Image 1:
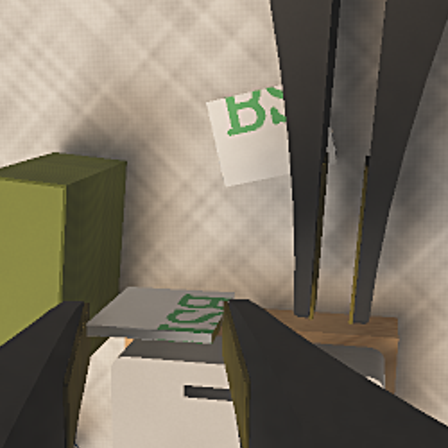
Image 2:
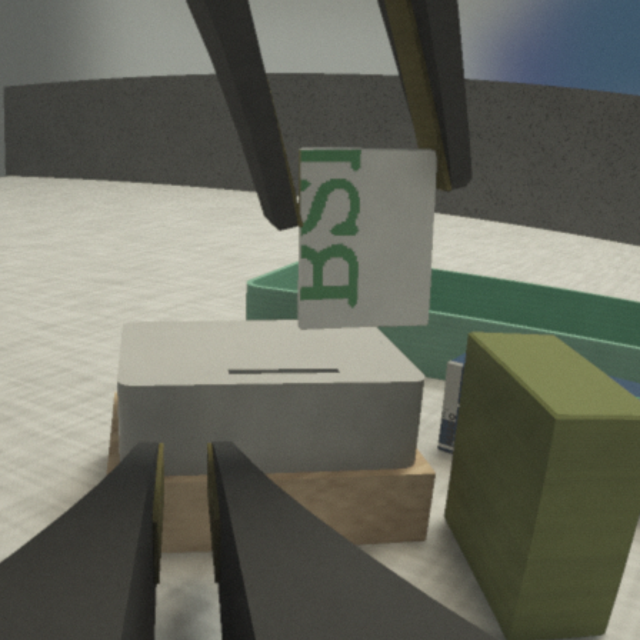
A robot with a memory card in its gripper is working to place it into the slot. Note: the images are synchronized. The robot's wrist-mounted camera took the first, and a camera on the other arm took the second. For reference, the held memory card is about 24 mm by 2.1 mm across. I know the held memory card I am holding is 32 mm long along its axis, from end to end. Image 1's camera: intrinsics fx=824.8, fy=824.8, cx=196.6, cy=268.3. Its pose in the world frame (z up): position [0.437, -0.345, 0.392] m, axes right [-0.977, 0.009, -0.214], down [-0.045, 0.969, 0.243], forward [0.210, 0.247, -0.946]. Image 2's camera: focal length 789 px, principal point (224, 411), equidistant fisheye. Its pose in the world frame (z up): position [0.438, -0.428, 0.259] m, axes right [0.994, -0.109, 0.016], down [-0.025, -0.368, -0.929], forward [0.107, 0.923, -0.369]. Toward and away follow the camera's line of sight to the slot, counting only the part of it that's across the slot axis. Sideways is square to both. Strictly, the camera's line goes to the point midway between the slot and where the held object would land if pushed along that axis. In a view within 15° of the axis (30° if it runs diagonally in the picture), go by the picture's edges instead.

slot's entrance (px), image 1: (232, 395)
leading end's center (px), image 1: (181, 293)
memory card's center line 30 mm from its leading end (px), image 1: (150, 331)
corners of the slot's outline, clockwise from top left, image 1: (183, 384), (282, 393), (282, 406), (183, 396)
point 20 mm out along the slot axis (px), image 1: (217, 429)
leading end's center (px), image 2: (363, 325)
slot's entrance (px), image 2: (284, 371)
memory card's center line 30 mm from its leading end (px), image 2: (368, 160)
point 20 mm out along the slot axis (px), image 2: (287, 283)
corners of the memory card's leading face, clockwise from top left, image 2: (297, 326), (424, 321), (427, 325), (299, 330)
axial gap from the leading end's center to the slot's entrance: 19.2 mm
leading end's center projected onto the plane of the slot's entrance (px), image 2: (356, 423)
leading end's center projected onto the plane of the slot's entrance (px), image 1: (199, 272)

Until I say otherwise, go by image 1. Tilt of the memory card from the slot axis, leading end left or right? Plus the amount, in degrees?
left, 0.9°

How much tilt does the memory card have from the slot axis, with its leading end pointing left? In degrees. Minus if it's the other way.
0.9

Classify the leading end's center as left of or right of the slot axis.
left

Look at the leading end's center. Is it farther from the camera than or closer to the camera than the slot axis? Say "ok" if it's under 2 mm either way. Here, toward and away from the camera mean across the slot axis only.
closer

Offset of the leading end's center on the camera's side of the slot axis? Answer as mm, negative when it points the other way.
23.4

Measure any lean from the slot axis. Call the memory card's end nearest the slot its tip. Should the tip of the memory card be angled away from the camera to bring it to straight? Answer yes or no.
no

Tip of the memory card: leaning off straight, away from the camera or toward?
Away
